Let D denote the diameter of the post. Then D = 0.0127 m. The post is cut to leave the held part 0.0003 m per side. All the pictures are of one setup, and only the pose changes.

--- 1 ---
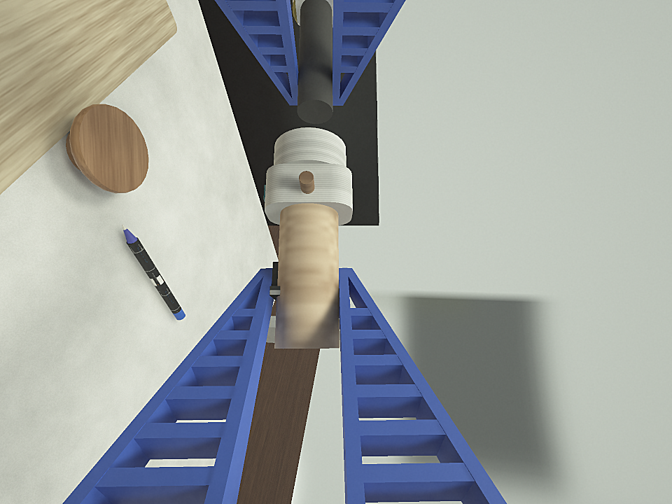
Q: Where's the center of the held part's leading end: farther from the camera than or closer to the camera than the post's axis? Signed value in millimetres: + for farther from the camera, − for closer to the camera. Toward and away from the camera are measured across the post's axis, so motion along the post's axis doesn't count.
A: -1.6
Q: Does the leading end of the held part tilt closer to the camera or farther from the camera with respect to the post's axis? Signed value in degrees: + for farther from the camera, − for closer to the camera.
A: 0.0
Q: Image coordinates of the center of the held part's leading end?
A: (310, 149)
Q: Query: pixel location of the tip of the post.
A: (315, 112)

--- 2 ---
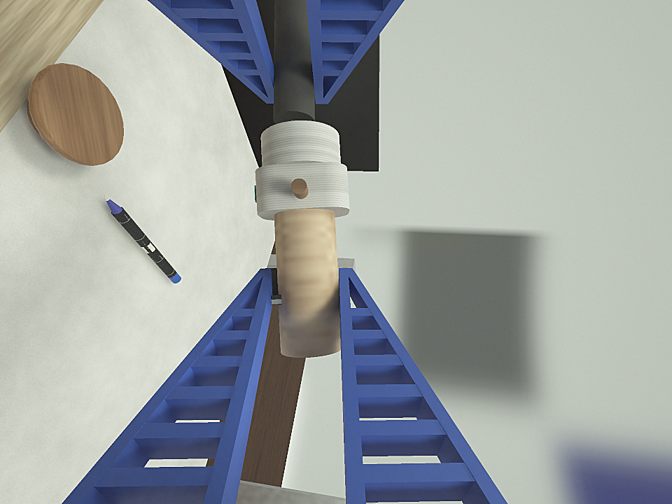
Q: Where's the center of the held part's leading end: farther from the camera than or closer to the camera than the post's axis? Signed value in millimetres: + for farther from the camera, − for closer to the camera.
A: -0.3
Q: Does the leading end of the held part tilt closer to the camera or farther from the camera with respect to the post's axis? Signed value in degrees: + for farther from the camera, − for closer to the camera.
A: -1.2
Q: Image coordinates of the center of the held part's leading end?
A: (300, 137)
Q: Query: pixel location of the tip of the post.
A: (294, 121)

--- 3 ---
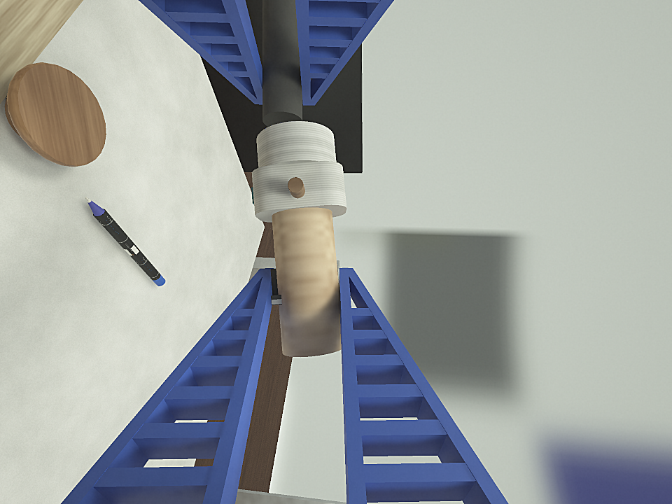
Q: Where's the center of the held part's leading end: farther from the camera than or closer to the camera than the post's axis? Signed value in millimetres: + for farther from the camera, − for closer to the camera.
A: -2.9
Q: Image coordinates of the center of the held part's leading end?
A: (295, 139)
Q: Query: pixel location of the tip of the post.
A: (282, 121)

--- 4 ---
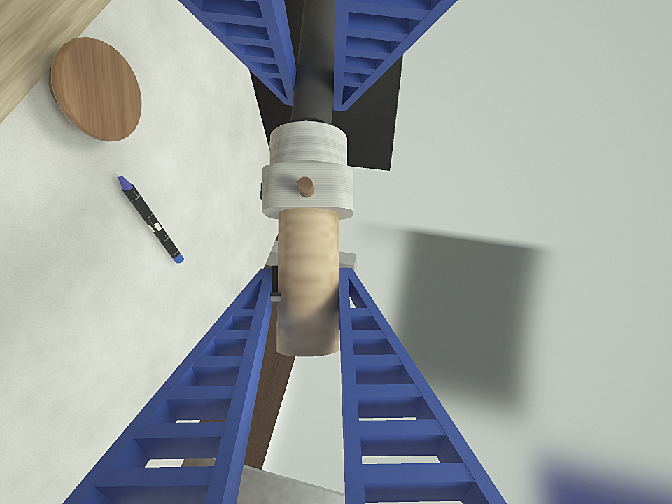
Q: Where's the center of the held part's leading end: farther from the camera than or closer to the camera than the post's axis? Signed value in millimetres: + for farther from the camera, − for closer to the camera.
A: -0.2
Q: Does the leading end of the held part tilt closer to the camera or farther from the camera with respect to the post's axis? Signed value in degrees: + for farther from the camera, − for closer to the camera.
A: 2.4
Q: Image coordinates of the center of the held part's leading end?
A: (309, 138)
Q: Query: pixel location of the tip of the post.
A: (310, 126)

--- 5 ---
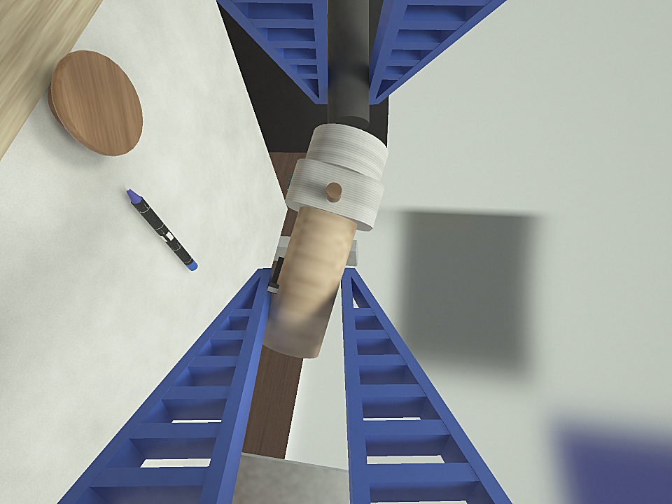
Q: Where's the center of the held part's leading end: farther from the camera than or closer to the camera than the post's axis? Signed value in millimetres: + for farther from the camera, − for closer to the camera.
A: 1.4
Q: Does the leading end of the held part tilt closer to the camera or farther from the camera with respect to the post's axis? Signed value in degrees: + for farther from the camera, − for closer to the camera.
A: 2.9
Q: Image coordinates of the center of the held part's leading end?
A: (351, 143)
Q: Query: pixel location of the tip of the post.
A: (348, 125)

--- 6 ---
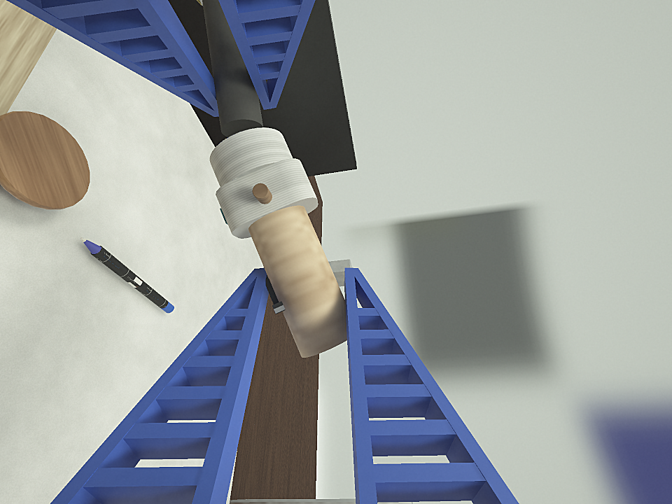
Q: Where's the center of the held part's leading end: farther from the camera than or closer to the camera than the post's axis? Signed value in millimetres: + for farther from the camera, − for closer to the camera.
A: 2.5
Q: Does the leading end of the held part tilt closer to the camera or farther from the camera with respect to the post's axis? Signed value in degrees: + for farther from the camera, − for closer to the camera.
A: 3.1
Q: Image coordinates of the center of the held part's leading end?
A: (247, 150)
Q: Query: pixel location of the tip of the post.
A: (242, 130)
